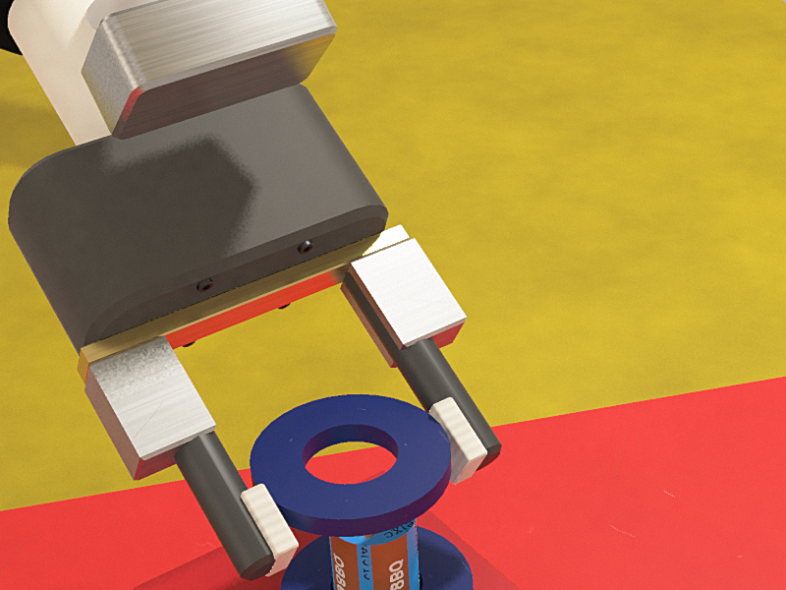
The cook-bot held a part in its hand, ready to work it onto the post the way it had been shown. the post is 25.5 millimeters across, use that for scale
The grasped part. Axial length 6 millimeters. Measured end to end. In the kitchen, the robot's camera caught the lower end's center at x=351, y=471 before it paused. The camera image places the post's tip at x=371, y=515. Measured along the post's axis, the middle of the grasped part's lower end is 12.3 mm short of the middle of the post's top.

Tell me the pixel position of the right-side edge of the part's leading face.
x=450, y=463
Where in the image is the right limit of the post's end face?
x=415, y=512
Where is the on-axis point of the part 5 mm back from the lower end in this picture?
x=350, y=457
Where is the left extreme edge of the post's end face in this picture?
x=327, y=519
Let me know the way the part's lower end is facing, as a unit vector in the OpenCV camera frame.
[0.05, 0.85, 0.53]
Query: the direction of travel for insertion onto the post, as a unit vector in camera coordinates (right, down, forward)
[0.05, 0.85, 0.53]
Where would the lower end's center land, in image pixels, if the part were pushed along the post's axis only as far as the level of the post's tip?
x=354, y=504
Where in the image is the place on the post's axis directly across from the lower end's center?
x=369, y=482
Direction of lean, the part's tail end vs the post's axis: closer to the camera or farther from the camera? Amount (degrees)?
0°
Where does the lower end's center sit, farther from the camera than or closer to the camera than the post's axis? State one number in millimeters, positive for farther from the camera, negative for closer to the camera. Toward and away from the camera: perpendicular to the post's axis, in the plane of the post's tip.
5.7
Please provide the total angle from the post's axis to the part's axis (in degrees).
0
